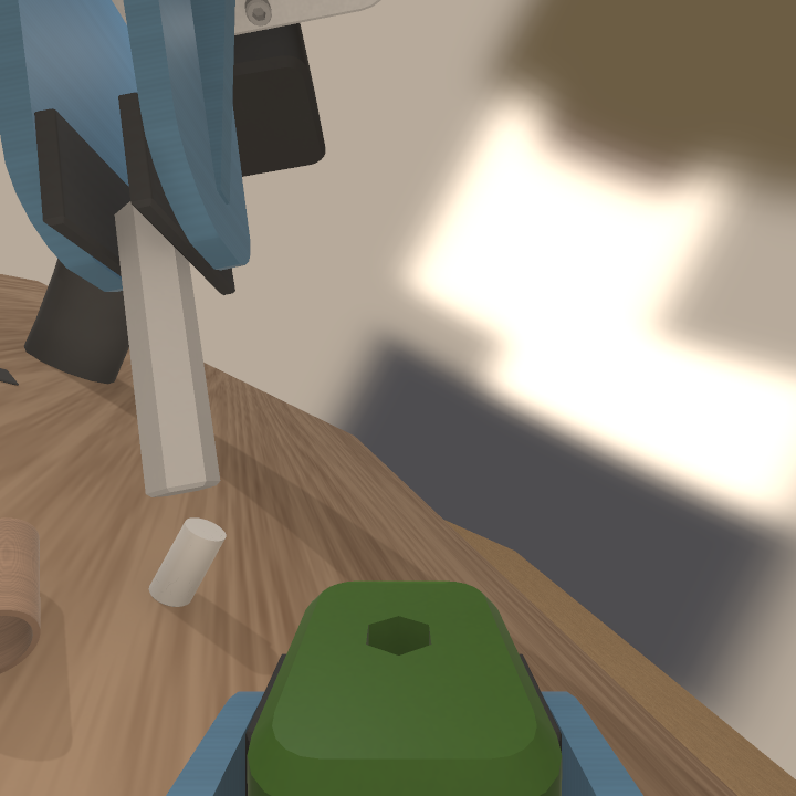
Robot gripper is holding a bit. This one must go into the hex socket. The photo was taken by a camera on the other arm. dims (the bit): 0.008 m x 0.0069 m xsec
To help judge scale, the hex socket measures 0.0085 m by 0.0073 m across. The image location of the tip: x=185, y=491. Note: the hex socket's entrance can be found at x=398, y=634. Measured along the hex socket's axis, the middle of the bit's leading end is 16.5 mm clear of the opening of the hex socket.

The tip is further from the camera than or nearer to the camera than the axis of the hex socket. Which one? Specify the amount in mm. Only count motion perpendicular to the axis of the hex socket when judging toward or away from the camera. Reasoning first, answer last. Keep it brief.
Tip at x=185, y=491, hex socket at x=398, y=634
Gap along the axis ≈ 16.5 mm
Pushed straight in, it lands at x=185, y=631
Its miss has a component of 29.3 px further from the camera
Scale that way ≈ 4.49 px/mm
Offset = 29.3 / 4.49 = 6.5 mm
Final answer: 6.5 mm further

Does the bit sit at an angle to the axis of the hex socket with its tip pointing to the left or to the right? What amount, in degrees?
9° right

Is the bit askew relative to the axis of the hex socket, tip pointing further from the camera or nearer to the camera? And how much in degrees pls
13° nearer
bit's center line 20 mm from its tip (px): x=164, y=332
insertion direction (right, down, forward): [0.00, 1.00, 0.01]
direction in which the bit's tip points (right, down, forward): [0.21, 0.96, -0.18]
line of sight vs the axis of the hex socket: 61°
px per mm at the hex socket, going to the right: 8.4
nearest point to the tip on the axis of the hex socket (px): x=398, y=492
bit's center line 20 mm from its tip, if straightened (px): x=184, y=321
